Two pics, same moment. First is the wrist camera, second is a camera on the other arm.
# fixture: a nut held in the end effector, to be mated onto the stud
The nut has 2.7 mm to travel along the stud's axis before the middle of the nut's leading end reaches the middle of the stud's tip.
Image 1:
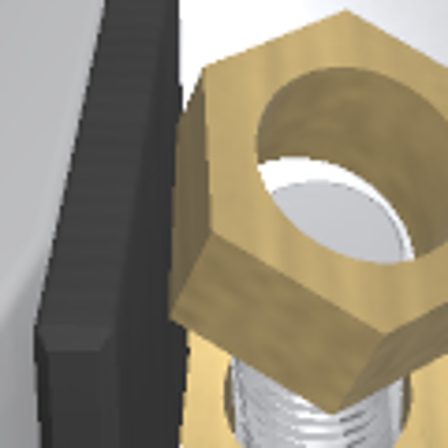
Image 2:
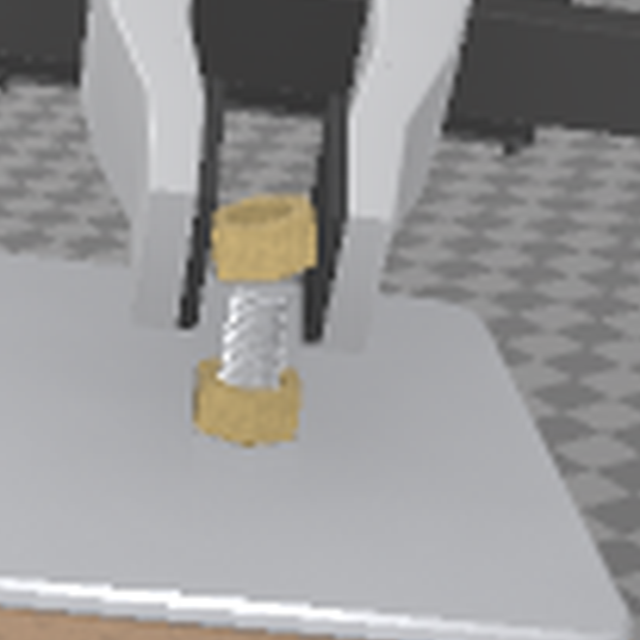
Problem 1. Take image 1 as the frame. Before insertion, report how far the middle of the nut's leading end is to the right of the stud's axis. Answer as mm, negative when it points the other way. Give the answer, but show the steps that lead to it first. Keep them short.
Leading end at (314, 250), stud at (316, 254)
Gap along the axis ≈ 2.7 mm
Pushed straight on, it lands at (314, 285)
Its miss has a component of 2.3 px to the left
Scale that way ≈ 23.37 px/mm
Offset = 2.3 / 23.37 = 0.1 mm
=> -0.1
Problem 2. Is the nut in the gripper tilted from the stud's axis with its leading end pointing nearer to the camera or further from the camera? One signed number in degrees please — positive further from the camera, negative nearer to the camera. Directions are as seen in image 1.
1
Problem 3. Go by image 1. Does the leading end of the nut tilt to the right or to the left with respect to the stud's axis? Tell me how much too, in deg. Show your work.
Leading end at (314, 250)
10 mm back along its center line: (390, 115)
If it were straight, that would be at (312, 107)
The difference has a component of 77.5 px to the right
At about 26.13 px/mm, that's 77.5 / 26.13 = 3.0 mm
Its rear end leans asin(3.0 / 10) = 17° that way, so its leading end points to the left
=> 17° left
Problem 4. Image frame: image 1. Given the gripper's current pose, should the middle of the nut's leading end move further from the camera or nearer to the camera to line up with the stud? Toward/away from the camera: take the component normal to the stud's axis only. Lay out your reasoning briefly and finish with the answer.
Image 1: leading end at (314, 250), stud at (316, 254)
Image 2: leading end at (267, 264), stud at (263, 288)
Let g be the gap along the axis, d the offset away from image 1's camera, and s the offset to the right in image 1
s ≈ -0.1 mm
In image 1 it looks 0.1 mm out along the axis: 0.53 g + 0.85 d = 0.1
In image 2 it looks 3.0 mm out along the axis: 0.95 g - 0.32 d - 0.03 s = 3.0
Solving: g = 2.6 mm, d = -1.5 mm
=> further
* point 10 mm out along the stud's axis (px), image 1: (315, 116)
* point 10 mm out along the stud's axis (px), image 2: (275, 212)
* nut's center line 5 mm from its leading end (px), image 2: (260, 226)
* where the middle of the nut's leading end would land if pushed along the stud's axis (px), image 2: (263, 284)
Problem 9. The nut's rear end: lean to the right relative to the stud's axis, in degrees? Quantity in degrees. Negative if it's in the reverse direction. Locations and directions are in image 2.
-17
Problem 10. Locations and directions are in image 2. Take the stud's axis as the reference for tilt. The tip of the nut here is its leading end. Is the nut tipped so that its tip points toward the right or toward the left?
Its tip points toward the right.
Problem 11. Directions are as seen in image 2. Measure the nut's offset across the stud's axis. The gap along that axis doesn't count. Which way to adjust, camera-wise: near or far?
Near.
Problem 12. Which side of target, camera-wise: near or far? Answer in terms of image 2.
Far.
